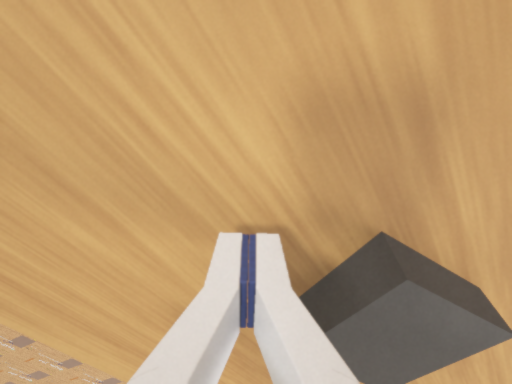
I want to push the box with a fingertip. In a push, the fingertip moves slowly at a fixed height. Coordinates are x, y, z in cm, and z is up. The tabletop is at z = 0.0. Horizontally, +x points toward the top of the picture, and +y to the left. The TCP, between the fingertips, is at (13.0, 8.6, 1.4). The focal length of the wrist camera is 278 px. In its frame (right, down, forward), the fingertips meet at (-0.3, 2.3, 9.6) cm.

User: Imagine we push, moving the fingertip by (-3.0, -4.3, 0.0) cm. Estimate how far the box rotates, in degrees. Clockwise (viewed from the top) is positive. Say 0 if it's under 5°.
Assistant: 0

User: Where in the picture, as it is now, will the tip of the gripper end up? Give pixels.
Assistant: (354, 307)

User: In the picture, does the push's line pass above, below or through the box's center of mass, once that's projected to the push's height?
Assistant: Through it
